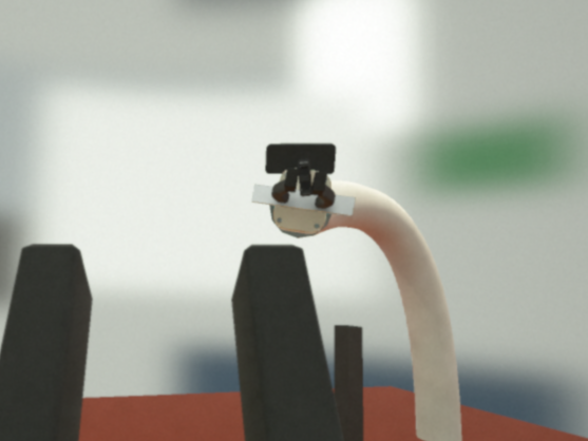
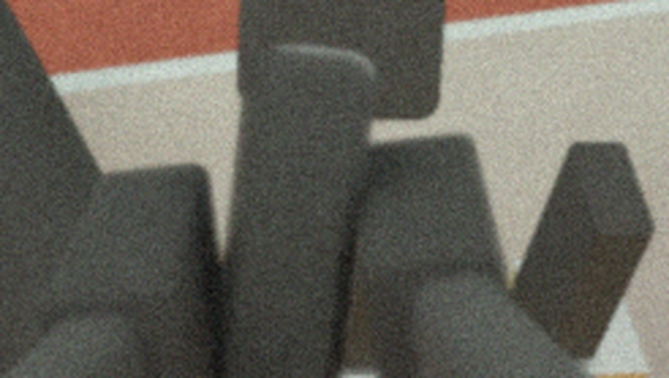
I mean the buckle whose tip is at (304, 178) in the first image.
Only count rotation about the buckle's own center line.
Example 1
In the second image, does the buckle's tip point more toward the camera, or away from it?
Away
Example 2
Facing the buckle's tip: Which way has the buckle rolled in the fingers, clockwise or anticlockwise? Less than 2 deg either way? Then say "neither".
Anticlockwise
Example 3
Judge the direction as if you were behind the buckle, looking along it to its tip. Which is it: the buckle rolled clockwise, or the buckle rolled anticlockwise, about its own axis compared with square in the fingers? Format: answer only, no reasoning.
Clockwise
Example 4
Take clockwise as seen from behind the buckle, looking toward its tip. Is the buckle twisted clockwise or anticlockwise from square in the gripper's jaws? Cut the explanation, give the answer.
Clockwise
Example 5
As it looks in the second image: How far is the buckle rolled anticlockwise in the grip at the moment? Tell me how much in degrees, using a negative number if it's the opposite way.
-13
